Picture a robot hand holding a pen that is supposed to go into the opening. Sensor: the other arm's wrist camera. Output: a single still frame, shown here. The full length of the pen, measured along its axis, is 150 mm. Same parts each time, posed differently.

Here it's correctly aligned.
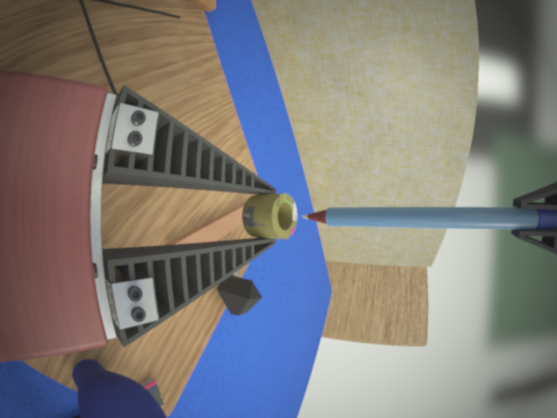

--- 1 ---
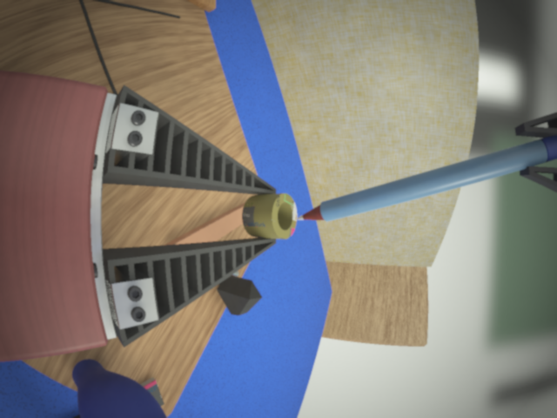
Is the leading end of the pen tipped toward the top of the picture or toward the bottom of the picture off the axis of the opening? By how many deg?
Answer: Down, 13°
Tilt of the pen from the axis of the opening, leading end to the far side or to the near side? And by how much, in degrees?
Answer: Far side, 3°
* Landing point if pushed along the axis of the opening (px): [276, 218]
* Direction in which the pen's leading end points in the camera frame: [-0.78, 0.22, 0.58]
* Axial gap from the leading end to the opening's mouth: 14.1 mm

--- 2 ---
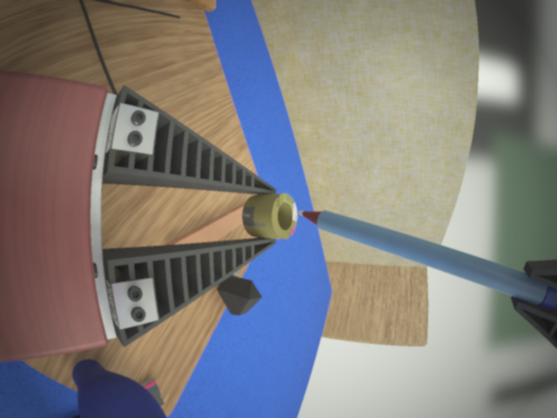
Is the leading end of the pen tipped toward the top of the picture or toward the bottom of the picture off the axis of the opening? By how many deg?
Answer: Up, 14°
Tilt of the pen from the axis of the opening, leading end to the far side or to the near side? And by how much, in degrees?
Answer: Far side, 8°
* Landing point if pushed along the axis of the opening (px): [280, 211]
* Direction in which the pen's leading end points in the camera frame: [-0.72, -0.25, 0.65]
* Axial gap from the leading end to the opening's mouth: 12.0 mm

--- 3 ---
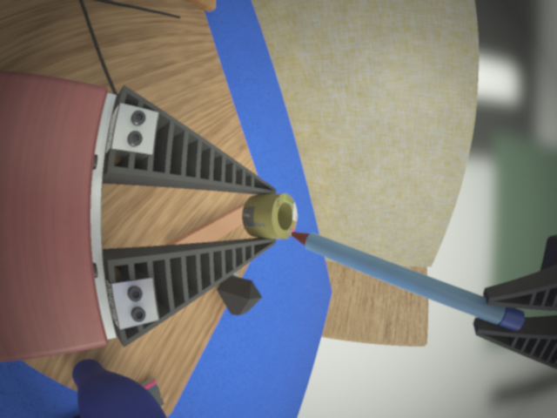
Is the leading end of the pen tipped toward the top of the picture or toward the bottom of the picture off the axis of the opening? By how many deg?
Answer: Up, 16°
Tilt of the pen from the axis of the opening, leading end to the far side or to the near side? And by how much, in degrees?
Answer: Far side, 2°
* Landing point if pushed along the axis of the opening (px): [286, 231]
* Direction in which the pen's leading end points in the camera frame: [-0.77, -0.28, 0.57]
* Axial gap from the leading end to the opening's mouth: 0.3 mm

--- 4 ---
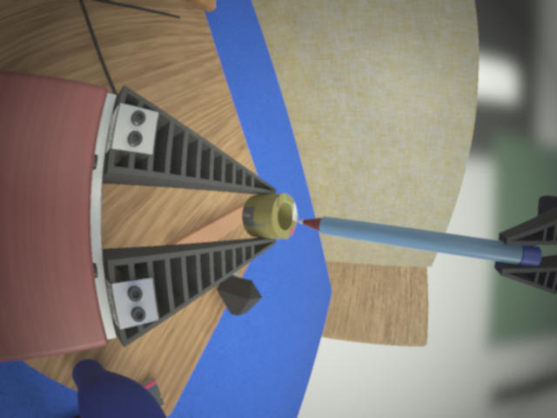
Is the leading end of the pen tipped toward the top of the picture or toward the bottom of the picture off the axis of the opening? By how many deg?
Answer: Up, 7°
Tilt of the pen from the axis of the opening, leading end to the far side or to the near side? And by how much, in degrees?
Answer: Near side, 1°
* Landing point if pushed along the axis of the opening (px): [289, 220]
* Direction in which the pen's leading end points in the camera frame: [-0.83, -0.12, 0.54]
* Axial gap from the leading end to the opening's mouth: 6.3 mm

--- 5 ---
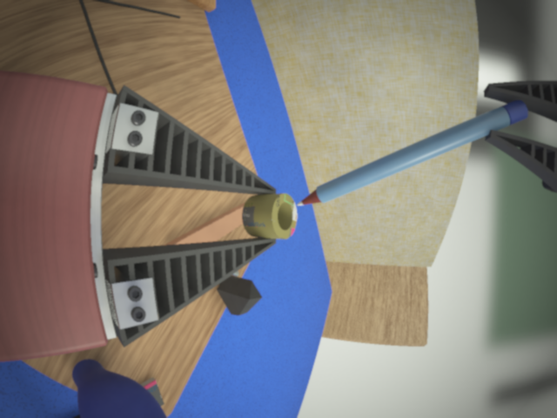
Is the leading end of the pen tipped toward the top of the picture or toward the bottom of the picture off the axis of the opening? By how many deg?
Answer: Down, 19°
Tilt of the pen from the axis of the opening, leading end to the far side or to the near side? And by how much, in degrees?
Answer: Far side, 2°
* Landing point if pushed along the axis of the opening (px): [288, 205]
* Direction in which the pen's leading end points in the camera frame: [-0.76, 0.32, 0.56]
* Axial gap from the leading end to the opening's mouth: 6.4 mm

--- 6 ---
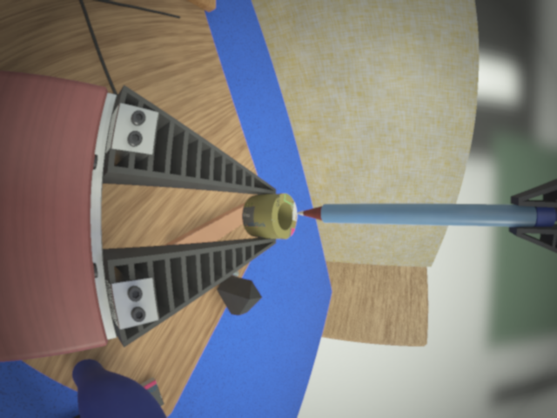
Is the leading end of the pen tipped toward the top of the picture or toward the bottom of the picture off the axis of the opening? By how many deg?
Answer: 0°
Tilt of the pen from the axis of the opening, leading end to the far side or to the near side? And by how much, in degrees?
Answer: 0°
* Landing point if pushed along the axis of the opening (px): [284, 213]
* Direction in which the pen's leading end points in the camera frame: [-0.83, -0.01, 0.55]
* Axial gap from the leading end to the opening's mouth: 9.6 mm

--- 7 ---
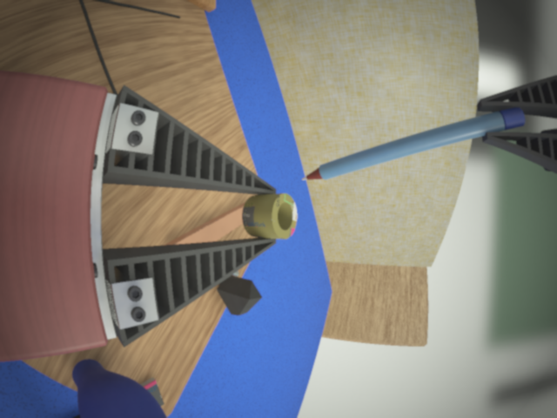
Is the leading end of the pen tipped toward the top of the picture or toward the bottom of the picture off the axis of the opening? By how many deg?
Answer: Down, 11°
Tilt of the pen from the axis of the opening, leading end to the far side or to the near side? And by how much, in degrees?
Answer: Far side, 6°
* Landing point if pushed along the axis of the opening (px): [300, 179]
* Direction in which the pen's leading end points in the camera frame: [-0.74, 0.18, 0.64]
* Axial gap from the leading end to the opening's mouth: 1.4 mm
